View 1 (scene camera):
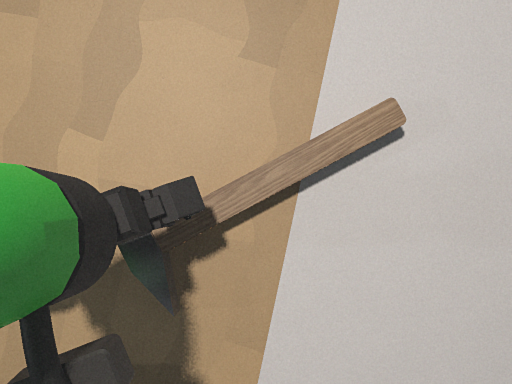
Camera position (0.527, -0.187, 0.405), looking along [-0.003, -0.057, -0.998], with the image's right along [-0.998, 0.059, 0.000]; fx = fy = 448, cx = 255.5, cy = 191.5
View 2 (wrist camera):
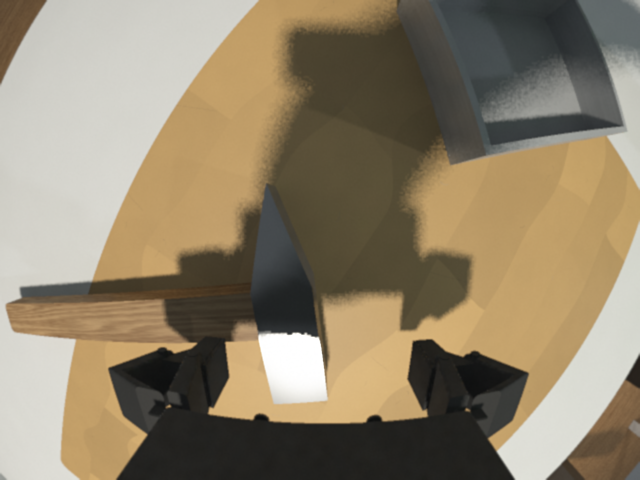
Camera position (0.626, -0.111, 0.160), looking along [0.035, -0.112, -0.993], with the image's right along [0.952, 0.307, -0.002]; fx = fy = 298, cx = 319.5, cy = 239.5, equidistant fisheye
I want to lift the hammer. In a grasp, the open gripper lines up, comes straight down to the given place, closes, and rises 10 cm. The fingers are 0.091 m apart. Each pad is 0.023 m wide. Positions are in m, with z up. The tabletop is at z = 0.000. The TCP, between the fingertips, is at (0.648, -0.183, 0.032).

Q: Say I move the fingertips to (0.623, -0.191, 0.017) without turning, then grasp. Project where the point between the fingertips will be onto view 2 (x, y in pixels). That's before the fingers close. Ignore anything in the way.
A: (270, 347)

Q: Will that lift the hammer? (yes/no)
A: no

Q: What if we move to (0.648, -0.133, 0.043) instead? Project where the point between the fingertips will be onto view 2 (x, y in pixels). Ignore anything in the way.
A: (356, 273)

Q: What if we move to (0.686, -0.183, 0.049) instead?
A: (396, 399)

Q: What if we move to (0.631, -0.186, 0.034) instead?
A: (282, 359)
